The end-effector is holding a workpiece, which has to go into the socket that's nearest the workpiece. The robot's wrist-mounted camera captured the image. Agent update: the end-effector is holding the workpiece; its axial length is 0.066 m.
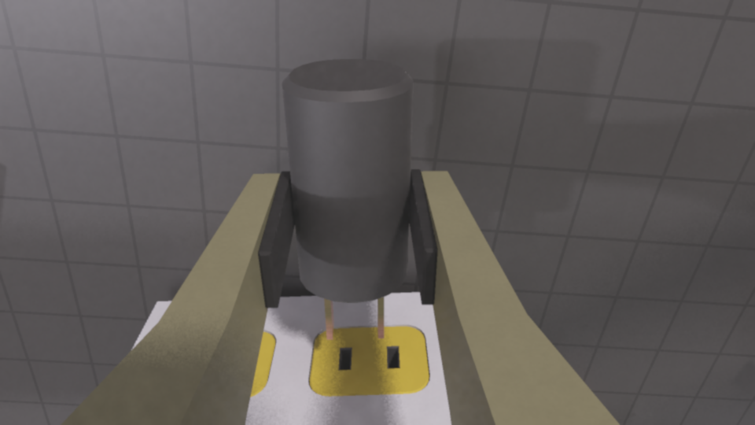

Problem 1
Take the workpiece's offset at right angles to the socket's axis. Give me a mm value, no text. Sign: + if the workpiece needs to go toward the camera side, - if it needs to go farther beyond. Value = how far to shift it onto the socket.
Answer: -1.2
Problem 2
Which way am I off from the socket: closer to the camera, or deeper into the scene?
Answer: Closer to the camera.
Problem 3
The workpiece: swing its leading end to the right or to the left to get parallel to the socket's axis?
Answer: Right
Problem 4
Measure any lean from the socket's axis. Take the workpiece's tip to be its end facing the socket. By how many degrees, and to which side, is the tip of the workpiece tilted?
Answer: 2° to the left
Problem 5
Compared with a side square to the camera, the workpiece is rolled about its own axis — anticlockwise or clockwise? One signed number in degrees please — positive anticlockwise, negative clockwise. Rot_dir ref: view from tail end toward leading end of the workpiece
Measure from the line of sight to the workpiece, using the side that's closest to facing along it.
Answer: -2
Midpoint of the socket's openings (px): [369, 357]
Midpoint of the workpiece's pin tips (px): [355, 331]
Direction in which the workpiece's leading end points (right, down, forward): [0.00, 0.86, 0.50]
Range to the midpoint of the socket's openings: 15.0 cm
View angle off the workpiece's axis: 48°
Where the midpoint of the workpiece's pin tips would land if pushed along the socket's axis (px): [358, 362]
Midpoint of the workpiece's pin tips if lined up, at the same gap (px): [367, 327]
